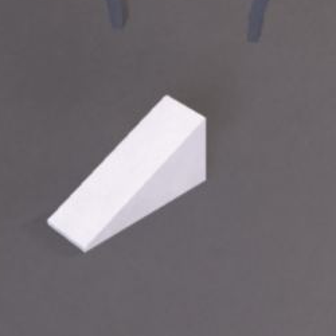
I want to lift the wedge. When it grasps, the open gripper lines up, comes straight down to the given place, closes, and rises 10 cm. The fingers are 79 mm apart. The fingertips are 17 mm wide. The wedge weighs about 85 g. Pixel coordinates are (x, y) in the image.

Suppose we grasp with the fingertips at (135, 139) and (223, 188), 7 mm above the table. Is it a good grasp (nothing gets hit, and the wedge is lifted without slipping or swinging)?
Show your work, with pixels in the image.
Way in: clear.
The fingers overlap it by 42 mm from their tips.
Width at the pads: 36 mm
Once gripped, the pads press on it head-on.
Weight: about 85 g
Center of mass: (145, 170), 31 mm horizontally from the middle of where it's gripped
The pads can hold that.
Answer: Yes
